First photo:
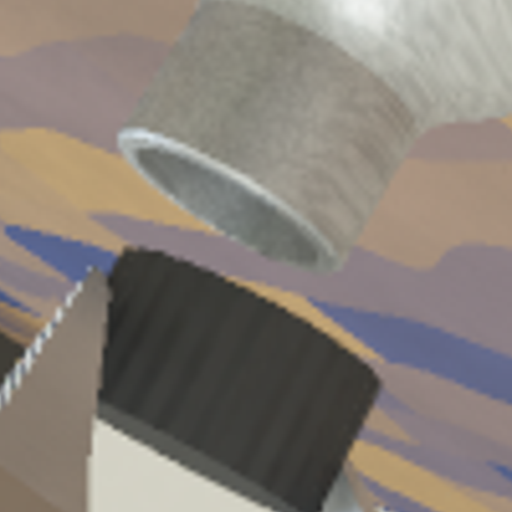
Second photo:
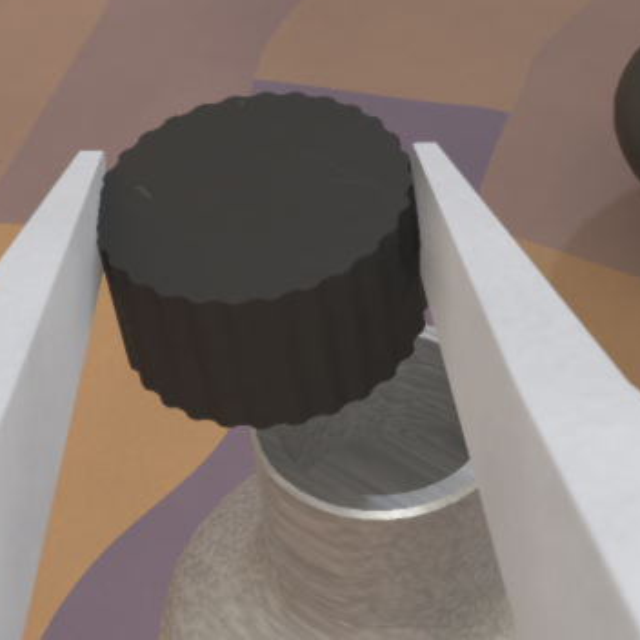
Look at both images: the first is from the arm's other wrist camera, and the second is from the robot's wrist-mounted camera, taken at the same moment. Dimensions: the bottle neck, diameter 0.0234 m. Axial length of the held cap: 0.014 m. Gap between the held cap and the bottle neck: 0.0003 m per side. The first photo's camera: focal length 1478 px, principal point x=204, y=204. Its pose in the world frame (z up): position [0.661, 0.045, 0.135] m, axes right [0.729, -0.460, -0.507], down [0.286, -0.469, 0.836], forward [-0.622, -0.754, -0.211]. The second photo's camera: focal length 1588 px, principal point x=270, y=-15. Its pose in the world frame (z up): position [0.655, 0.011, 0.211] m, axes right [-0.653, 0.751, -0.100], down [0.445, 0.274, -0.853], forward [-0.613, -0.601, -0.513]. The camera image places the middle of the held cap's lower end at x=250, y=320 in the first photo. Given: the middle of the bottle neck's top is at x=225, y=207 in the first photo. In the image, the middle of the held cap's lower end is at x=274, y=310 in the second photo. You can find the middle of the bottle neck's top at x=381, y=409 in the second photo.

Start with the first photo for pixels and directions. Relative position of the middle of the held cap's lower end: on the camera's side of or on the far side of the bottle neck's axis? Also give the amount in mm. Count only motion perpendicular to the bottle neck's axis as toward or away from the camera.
far side, 8.3 mm

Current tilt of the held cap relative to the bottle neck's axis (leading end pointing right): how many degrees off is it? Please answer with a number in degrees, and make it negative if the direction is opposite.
-3
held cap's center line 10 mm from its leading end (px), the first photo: x=200, y=414
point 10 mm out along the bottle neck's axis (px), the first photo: x=168, y=301
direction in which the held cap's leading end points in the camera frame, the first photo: [0.46, -0.86, 0.22]
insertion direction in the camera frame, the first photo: [0.51, -0.84, 0.21]
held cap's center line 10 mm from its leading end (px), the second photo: x=258, y=226
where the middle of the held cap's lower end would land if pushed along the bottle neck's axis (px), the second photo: x=281, y=361
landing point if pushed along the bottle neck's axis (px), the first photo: x=283, y=263
